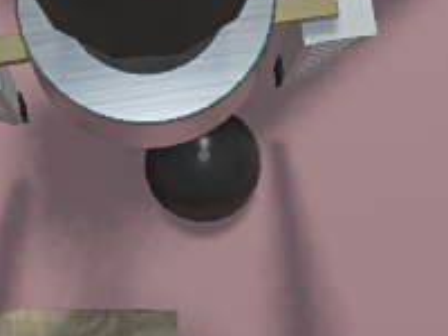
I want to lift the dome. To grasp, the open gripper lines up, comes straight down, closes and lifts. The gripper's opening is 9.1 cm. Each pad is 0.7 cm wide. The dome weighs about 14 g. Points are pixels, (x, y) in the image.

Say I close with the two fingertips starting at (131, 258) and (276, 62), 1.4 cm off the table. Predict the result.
It slips out of the fingers as they lift.
